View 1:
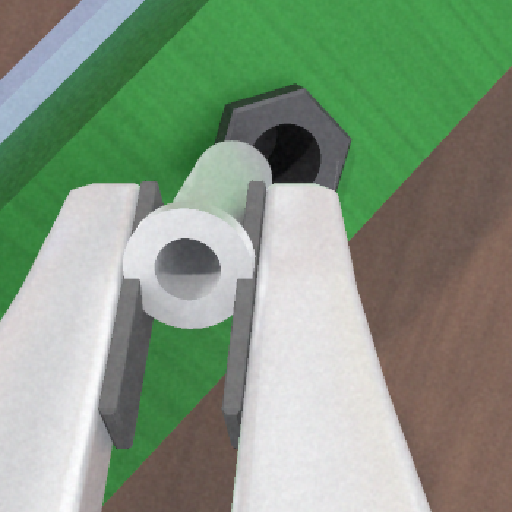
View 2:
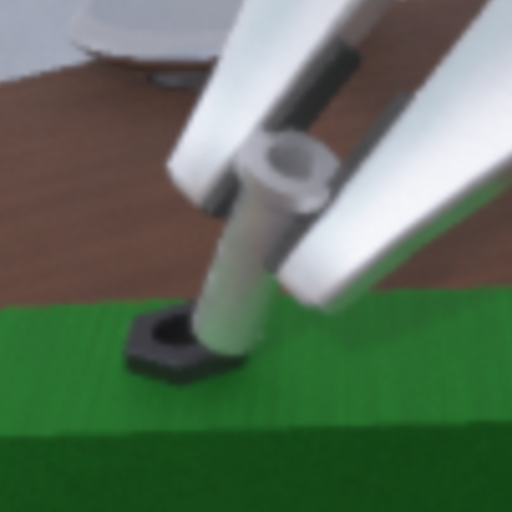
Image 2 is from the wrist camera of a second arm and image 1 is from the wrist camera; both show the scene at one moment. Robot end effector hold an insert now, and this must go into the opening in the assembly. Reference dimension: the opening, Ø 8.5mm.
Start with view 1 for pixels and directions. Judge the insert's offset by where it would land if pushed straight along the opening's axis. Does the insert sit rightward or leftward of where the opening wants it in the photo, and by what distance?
Leftward, 6.6 mm
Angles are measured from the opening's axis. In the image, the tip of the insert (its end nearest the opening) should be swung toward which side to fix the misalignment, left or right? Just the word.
left
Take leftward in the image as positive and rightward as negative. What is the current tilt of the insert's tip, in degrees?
-27°
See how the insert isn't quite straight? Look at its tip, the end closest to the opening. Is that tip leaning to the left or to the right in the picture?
Right
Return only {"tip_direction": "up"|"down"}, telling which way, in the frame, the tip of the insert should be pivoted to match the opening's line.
{"tip_direction": "down"}
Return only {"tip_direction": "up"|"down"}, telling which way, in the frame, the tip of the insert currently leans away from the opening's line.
{"tip_direction": "up"}
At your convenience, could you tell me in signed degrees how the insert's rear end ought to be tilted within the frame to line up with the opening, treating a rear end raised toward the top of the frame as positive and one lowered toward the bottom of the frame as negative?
+3°
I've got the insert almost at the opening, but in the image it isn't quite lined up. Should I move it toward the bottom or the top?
top
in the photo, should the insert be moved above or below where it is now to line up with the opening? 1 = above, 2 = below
1
